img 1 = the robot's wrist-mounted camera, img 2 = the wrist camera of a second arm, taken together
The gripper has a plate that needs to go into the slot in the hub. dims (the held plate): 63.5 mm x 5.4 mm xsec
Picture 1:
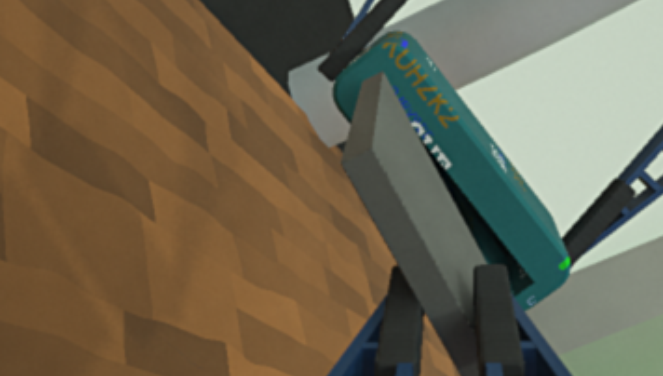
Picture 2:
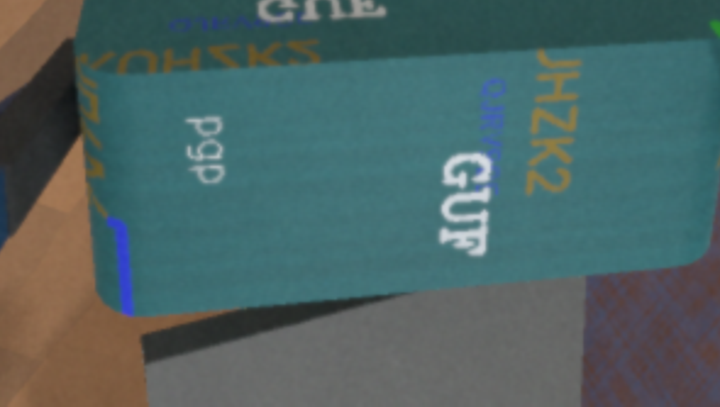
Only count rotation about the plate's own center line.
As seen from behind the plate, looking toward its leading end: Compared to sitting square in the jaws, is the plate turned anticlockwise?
yes
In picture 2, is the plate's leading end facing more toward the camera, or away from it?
toward
